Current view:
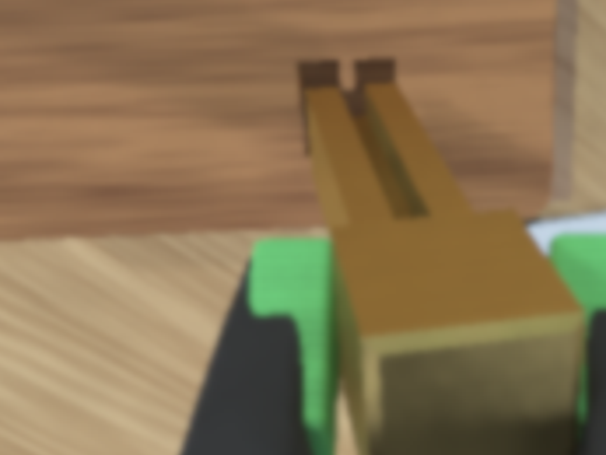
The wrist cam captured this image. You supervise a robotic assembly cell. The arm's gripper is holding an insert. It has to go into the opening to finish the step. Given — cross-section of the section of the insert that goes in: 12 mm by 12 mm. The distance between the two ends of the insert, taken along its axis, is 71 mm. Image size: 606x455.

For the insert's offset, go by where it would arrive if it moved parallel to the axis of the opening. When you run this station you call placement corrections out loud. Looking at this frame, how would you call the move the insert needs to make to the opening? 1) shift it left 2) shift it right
1
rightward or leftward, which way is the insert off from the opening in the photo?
rightward
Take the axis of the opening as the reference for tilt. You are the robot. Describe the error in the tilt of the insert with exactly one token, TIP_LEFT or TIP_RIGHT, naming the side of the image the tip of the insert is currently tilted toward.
TIP_LEFT
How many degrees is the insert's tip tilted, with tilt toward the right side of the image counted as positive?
-9°
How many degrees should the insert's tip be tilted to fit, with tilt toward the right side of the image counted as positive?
9°
